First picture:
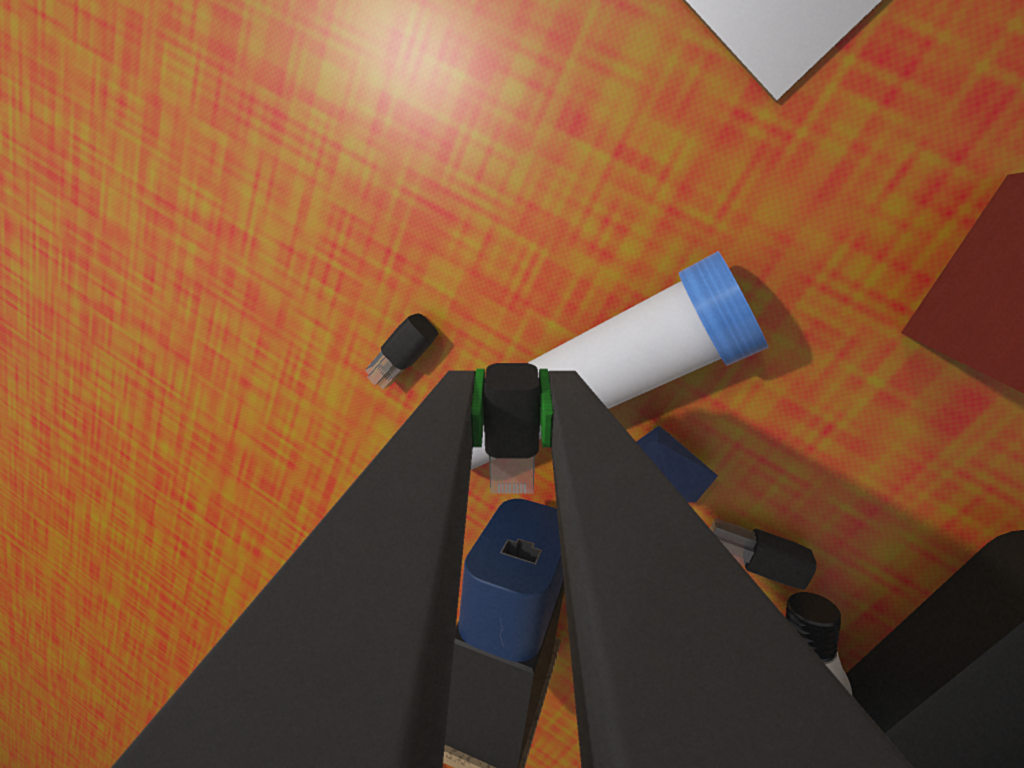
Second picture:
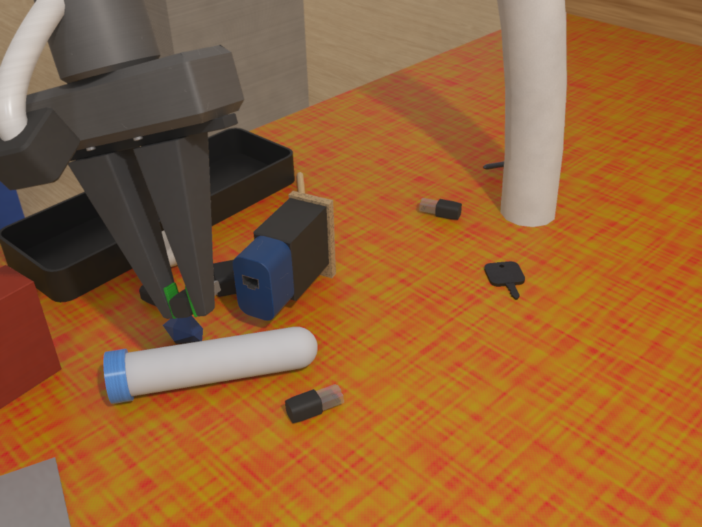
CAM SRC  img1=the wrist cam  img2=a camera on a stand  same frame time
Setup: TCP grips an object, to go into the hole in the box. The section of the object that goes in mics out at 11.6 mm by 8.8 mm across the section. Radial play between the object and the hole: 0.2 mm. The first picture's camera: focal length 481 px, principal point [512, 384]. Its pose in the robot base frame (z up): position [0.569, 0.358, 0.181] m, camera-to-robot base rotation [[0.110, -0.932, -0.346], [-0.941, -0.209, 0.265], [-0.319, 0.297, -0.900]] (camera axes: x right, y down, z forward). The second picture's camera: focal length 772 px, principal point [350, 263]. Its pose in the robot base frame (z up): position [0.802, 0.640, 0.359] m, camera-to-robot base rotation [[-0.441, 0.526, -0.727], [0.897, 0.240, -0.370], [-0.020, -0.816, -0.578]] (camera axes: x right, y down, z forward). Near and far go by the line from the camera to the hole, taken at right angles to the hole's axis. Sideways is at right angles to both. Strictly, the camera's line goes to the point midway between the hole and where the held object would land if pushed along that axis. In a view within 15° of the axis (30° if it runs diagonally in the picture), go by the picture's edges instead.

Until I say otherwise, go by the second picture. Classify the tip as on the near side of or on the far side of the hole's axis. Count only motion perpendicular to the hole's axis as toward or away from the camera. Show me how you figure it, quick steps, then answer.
The second picture: tip at [212, 286], hole at [250, 281]
The first picture: tip at [512, 485], hole at [521, 551]
Let g be the gap along the axis, d the offset away from the second picture's camera, and s the offset downward in the second picture
s ≈ -15.6 mm
In the second picture it looks 18.5 mm out along the axis: 0.76 g + 0.65 d + 0.01 s = 18.5
In the first picture it looks -5.0 mm across the axis (right is positive): 0.79 d - 0.61 s = -5.0
Solving: g = 40.3 mm, d = -18.4 mm
Answer: near side

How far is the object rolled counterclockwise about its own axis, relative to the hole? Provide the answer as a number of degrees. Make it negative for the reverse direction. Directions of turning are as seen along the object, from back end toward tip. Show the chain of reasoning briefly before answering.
Across its tip, its midline runs from [210, 279] to [214, 292]
Matched to the hole, that would run from [212, 279] to [212, 292]
So it's rolled about 19° counterclockwise
Answer: 19

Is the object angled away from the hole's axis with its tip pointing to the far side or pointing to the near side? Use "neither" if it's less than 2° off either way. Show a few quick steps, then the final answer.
If it were straight, the object would be seen about 52° from end-on
It's seen about 41° from end-on
Its back end leans 52 - 41 = 11° to the near side, so its tip points to the far side
Answer: far side

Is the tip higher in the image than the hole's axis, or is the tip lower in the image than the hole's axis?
higher

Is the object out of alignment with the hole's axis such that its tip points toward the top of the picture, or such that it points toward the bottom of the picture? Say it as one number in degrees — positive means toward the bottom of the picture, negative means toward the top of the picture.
6

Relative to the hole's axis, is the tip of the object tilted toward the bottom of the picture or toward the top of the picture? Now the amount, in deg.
6° down
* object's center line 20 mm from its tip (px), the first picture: [512, 426]
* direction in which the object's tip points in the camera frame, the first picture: [0.00, 0.85, 0.52]
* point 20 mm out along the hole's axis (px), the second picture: [234, 298]
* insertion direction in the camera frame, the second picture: [0.44, -0.53, 0.73]
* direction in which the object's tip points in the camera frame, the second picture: [0.40, -0.35, 0.85]
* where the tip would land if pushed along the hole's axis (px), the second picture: [247, 252]
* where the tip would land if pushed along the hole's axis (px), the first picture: [497, 600]

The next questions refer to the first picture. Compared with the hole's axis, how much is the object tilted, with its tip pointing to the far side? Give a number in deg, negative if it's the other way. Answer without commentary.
12

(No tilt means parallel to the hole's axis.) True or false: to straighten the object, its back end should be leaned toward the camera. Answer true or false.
false
